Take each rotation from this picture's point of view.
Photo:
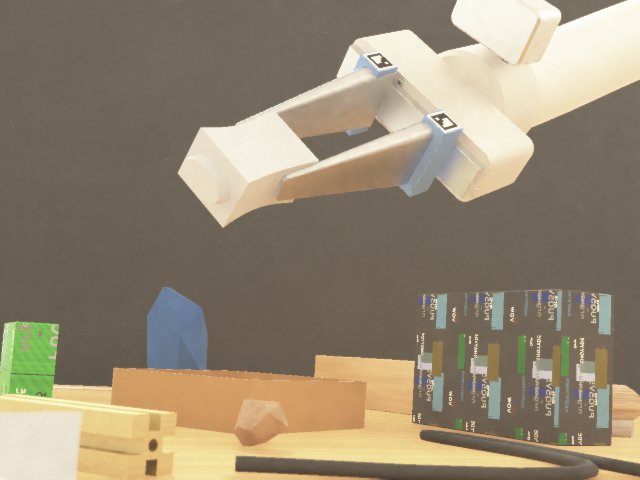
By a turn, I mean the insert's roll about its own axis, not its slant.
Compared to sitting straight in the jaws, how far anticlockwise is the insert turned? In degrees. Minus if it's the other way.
-5
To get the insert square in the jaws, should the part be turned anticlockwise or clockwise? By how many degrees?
Anticlockwise, 5°
